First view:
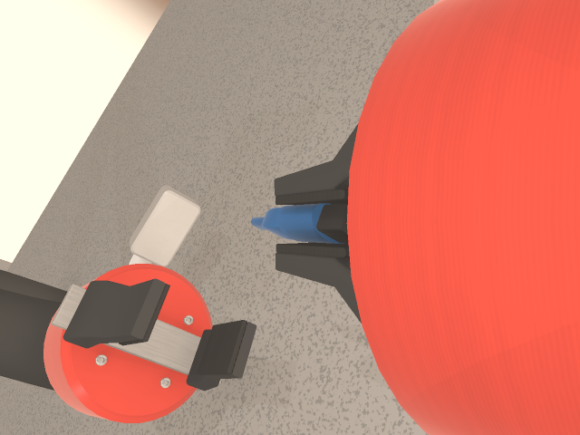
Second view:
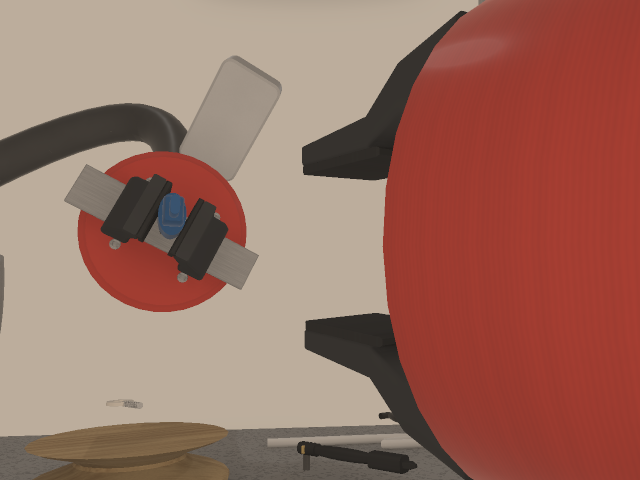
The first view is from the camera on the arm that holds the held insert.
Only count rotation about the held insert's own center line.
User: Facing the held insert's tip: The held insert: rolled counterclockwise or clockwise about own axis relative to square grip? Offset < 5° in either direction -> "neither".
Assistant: counterclockwise
